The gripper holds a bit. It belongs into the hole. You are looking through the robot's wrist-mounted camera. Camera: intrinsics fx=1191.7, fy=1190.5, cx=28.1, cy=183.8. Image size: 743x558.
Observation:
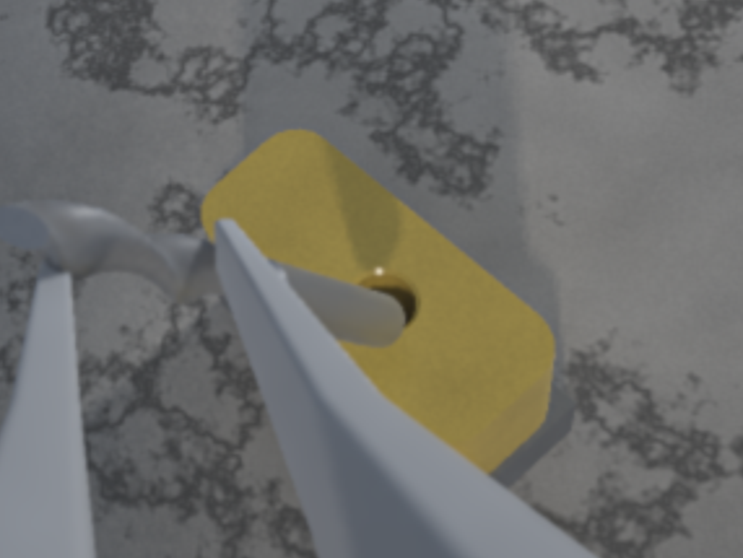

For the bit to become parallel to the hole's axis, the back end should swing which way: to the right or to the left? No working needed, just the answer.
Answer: right

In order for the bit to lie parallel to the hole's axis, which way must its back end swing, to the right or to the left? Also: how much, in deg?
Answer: 21 degrees right

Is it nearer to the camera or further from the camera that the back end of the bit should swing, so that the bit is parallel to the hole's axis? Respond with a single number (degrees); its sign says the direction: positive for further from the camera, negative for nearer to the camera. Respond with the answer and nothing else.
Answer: 11

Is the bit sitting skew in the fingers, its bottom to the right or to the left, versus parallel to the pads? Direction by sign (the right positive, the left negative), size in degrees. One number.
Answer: 38

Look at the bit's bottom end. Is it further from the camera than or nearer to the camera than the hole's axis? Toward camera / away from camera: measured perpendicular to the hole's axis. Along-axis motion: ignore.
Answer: nearer

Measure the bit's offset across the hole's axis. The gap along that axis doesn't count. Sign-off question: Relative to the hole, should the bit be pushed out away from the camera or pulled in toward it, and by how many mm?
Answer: Out away from the camera, 7.4 mm

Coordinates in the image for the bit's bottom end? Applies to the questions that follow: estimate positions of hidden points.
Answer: (380, 321)

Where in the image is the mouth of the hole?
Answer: (381, 302)

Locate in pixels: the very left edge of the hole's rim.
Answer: (349, 307)

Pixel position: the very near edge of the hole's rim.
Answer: (388, 331)

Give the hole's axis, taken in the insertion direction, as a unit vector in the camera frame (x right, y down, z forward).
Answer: [0.32, 0.46, 0.83]

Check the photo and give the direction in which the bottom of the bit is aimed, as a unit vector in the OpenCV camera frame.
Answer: [0.63, 0.19, 0.75]

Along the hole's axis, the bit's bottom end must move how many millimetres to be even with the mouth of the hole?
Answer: 9.7 mm

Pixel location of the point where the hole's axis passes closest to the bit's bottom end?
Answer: (377, 281)

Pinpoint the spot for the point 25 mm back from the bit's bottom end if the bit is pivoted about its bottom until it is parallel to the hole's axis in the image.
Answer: (367, 262)

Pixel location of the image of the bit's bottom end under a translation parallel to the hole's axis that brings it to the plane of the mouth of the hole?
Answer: (384, 341)
